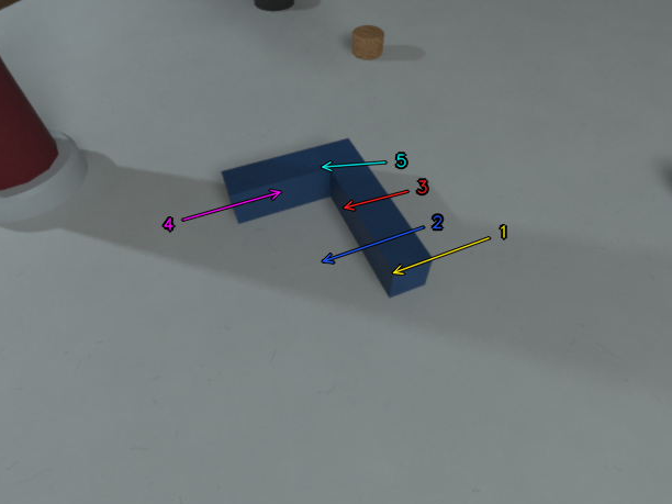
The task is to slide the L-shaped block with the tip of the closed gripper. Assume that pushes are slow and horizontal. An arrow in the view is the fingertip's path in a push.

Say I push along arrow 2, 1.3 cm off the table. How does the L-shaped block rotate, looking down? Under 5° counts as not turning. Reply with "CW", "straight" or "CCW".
CW

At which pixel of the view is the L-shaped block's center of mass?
[333, 200]

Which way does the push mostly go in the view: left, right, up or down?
left

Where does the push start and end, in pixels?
From [423, 227] to [323, 261]
